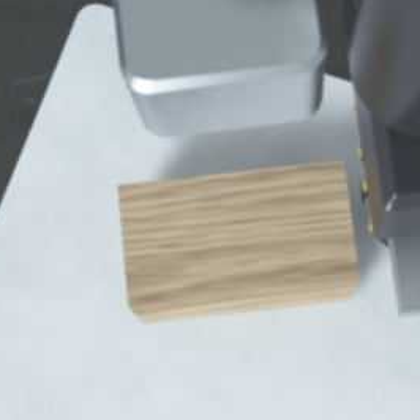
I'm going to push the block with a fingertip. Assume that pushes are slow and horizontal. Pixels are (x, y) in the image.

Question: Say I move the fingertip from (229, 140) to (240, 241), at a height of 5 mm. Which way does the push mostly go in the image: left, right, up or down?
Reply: down

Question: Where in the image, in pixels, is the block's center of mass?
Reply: (239, 245)

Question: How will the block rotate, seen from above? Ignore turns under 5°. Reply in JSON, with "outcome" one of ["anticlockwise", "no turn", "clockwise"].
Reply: {"outcome": "no turn"}
